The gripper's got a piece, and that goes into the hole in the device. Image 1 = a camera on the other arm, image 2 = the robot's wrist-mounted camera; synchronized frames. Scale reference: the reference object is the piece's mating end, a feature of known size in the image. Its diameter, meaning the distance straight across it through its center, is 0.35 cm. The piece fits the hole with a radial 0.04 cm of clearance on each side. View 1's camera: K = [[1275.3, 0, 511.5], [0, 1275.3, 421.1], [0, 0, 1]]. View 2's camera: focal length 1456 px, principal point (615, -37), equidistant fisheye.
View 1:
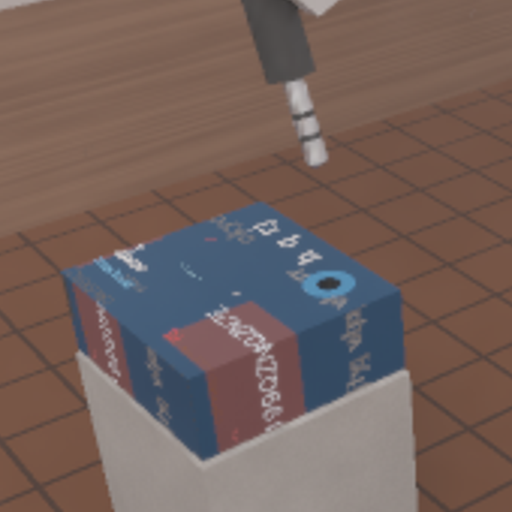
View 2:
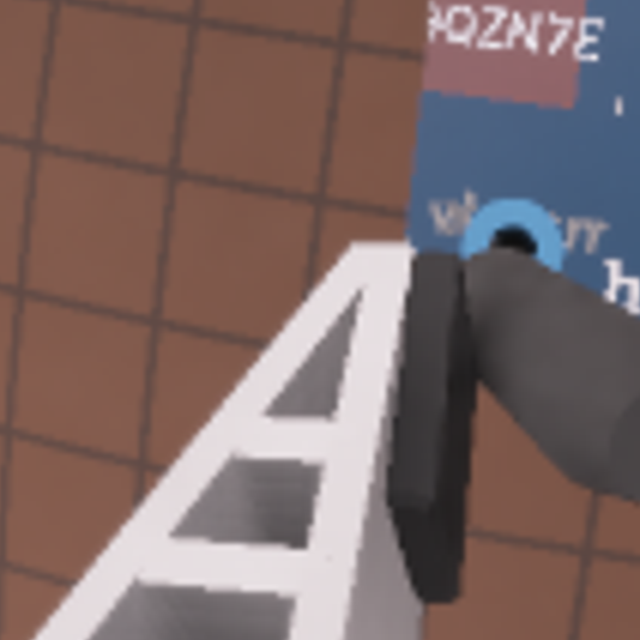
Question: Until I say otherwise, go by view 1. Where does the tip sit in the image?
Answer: (318, 165)

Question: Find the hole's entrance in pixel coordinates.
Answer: (328, 284)

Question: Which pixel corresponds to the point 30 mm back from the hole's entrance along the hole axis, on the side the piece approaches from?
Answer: (312, 115)

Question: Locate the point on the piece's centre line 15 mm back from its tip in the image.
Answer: (289, 70)

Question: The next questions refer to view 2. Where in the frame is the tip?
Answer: (462, 279)

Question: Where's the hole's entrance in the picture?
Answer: (512, 248)

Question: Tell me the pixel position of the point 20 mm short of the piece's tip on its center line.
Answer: (517, 324)

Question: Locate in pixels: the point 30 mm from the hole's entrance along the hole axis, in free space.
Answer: (463, 306)

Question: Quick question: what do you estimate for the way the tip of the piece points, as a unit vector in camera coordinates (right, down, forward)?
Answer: [-0.26, 0.08, 0.96]

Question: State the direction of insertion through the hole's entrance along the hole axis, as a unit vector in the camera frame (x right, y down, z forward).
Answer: [0.04, 0.06, 1.00]

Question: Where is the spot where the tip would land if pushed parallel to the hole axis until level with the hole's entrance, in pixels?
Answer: (499, 241)

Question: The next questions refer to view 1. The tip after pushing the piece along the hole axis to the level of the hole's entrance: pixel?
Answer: (330, 287)

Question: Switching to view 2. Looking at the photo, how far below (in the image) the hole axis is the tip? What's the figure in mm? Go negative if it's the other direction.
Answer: -0.6

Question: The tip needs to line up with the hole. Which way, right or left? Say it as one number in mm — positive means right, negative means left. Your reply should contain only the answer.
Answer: 1.2

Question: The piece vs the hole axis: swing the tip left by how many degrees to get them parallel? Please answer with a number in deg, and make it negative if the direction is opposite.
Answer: -17

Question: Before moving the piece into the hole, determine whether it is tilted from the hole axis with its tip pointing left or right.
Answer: left

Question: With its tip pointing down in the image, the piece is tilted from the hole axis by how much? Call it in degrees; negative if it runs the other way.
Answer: 1
